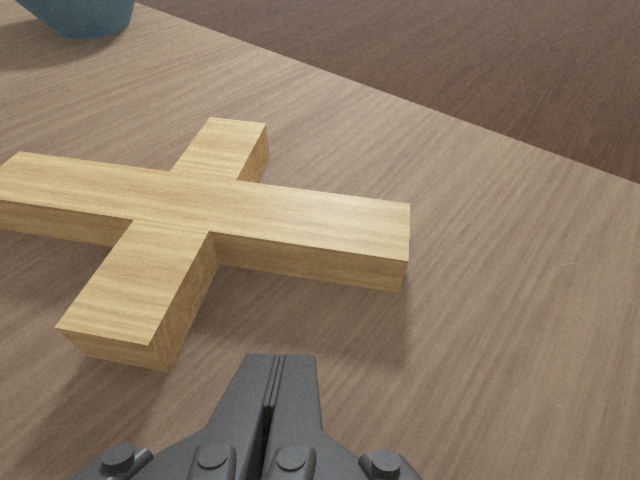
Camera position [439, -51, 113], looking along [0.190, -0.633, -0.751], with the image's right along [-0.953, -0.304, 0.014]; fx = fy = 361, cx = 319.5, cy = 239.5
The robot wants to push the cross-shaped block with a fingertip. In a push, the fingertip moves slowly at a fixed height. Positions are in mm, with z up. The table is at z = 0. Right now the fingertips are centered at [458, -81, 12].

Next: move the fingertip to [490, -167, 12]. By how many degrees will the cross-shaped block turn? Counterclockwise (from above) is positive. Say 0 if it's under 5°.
33
